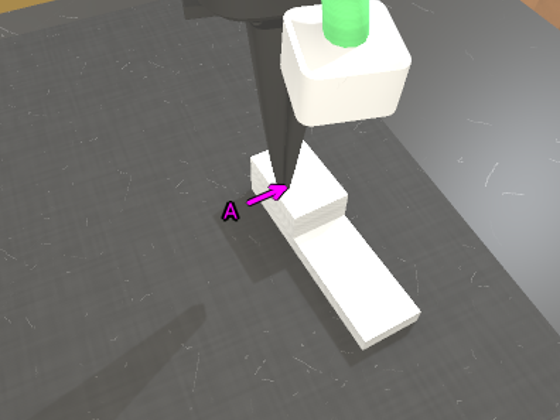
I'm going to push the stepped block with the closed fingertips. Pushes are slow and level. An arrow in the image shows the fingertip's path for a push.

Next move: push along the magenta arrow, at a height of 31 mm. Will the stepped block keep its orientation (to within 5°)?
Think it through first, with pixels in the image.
The push goes from (249, 202) to (283, 187).
In the image, it goes mostly right.
The center of mass is at (314, 218). Projected to the push's height, it's at (315, 203).
The push's line passes above the center of mass.
Pushing right, above the center of mass, turns it clockwise.
Answer: No
